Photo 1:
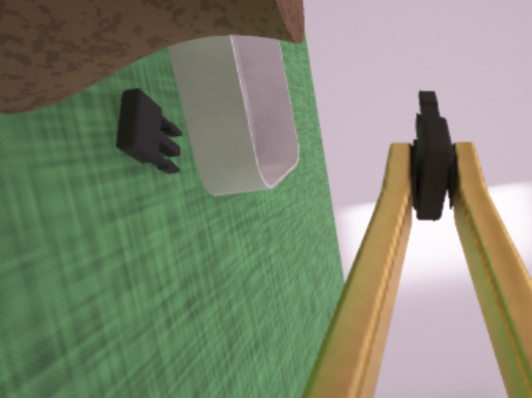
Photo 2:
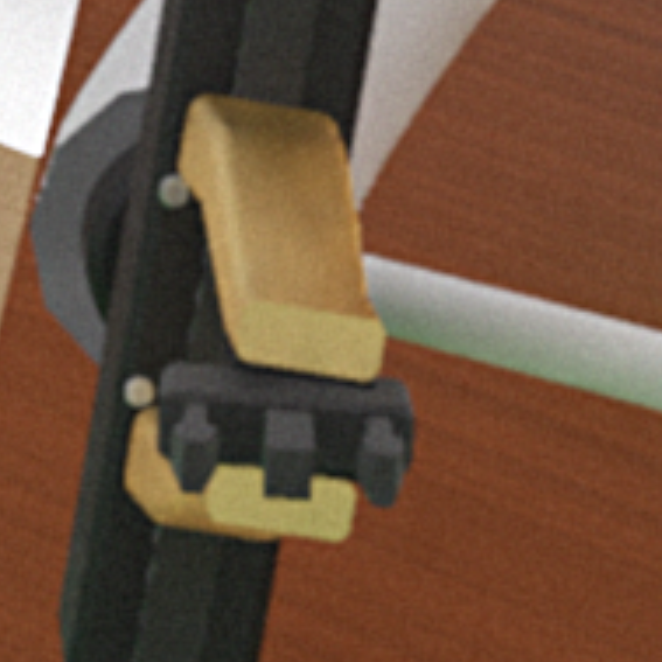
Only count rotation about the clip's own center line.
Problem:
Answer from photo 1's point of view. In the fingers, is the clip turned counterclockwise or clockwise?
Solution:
clockwise
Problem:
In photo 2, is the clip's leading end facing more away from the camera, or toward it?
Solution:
toward
